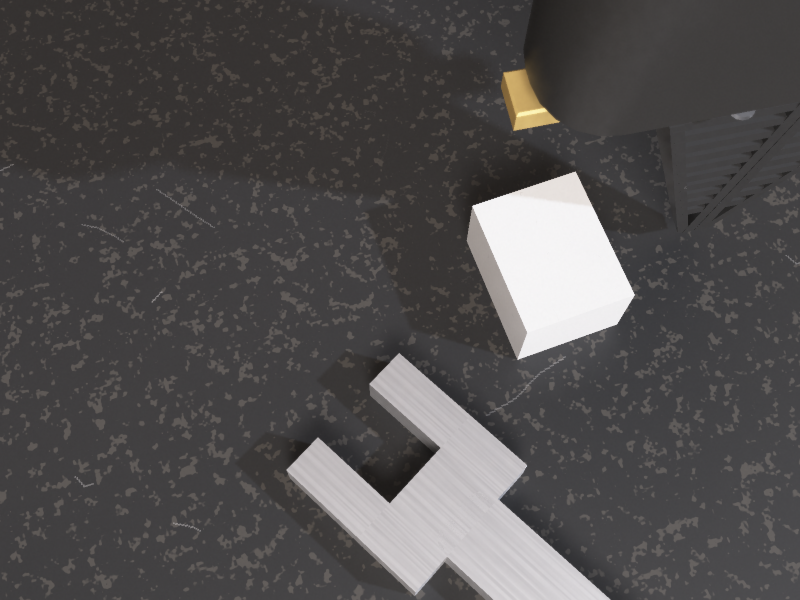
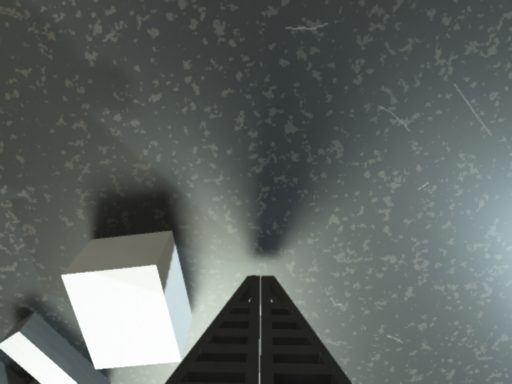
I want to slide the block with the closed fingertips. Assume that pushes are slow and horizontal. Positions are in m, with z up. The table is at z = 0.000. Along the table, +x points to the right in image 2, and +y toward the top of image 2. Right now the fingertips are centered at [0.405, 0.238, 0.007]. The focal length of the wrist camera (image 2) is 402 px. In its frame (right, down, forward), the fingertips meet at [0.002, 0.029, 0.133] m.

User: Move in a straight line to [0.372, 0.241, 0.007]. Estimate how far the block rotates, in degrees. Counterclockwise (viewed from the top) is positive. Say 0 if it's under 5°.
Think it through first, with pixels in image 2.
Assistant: The push goes from [260, 280] to [159, 272].
In image 2, it goes mostly left.
The center of mass is at [134, 298]. Projected to the push's height, it's at [137, 291].
The push's line passes above the center of mass.
Pushing left, above the center of mass, turns it counterclockwise.
Answer: 20
